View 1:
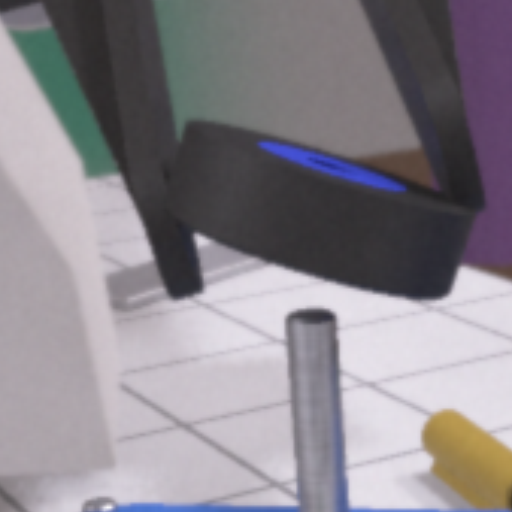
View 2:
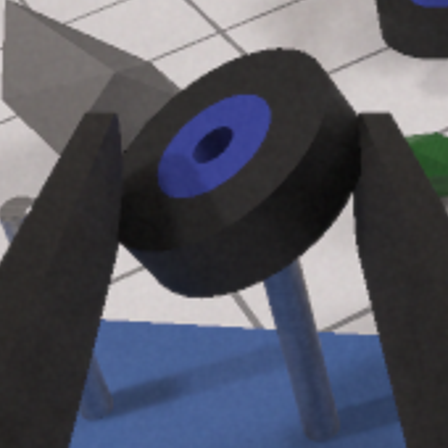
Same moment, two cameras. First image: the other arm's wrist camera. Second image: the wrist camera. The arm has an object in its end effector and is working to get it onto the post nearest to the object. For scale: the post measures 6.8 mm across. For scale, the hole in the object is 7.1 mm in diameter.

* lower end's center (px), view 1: [306, 252]
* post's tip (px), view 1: [310, 313]
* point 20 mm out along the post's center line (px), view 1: [299, 158]
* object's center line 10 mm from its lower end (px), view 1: [329, 178]
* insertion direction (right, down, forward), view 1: [0.05, 0.96, 0.29]
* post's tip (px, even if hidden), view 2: [266, 211]
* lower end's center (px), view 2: [256, 195]
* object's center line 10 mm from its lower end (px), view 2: [219, 152]
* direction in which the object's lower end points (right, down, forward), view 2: [0.55, 0.65, 0.52]
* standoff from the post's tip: 6.9 mm
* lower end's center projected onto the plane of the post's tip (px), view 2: [265, 230]
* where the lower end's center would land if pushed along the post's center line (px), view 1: [309, 304]

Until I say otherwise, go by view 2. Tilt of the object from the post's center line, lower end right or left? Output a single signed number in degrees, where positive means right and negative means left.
+21.5

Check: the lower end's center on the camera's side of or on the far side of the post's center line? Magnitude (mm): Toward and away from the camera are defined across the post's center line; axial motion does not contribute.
camera's side, 4.6 mm

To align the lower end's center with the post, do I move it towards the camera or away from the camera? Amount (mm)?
away, 4.6 mm

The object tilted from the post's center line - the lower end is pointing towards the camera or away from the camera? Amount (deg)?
away, 0.5 deg

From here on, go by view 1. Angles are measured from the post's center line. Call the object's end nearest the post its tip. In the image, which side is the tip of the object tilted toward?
Left

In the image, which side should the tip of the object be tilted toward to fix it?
Right
